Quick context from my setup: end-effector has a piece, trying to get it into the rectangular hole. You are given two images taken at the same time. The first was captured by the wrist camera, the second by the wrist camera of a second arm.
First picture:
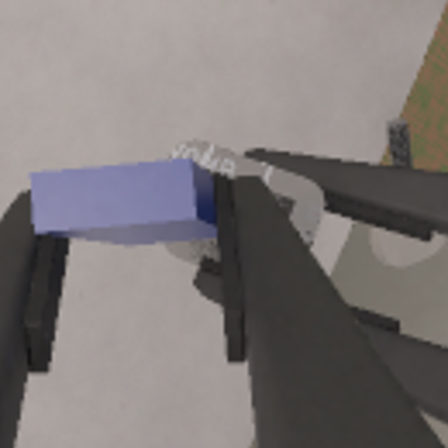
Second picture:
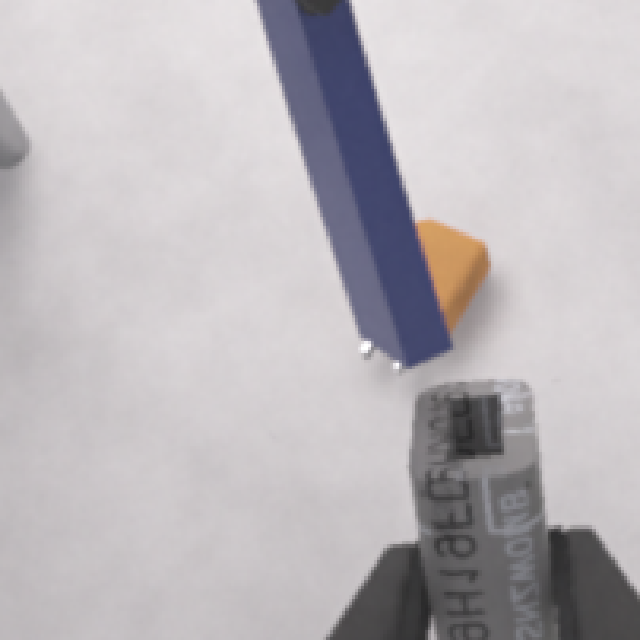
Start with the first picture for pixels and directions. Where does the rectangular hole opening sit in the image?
[239, 201]
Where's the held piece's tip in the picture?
[180, 221]
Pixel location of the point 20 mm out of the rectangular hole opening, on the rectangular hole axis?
[240, 176]
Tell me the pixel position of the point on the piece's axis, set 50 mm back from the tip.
[143, 207]
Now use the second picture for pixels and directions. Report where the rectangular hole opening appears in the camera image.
[475, 425]
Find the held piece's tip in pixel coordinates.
[405, 343]
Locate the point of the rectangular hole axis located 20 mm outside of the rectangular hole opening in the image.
[457, 283]
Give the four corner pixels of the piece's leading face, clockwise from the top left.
[359, 337], [402, 318], [454, 349], [408, 369]
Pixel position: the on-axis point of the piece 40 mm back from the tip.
[317, 57]
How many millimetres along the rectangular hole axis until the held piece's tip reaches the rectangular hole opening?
9.7 mm
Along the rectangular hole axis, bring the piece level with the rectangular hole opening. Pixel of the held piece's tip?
[414, 407]
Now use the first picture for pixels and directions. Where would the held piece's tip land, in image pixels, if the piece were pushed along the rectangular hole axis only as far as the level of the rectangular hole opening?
[182, 231]
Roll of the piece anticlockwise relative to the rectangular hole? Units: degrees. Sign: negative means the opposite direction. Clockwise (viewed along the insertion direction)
26
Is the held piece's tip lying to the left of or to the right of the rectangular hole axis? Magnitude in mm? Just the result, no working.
left, 9.8 mm
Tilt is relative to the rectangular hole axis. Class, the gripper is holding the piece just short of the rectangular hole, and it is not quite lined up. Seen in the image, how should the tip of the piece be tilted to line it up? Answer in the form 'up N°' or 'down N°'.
down 8°
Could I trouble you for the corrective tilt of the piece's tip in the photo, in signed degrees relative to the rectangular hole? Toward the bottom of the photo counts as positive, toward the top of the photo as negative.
+8°
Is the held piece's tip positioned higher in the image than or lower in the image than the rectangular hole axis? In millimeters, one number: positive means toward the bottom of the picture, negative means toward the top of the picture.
5.2
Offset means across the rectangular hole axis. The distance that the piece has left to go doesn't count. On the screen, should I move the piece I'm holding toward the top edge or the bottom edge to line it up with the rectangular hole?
top
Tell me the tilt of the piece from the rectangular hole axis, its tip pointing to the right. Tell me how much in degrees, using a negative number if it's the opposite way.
4
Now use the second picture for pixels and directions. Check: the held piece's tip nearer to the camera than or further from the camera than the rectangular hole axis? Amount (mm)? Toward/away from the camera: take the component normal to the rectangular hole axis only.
further, 7.8 mm
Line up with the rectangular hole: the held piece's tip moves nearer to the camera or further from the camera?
nearer
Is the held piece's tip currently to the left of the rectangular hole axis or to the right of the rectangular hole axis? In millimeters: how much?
left, 7.8 mm
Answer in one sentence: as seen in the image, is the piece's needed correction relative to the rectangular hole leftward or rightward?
Its needed correction is rightward.
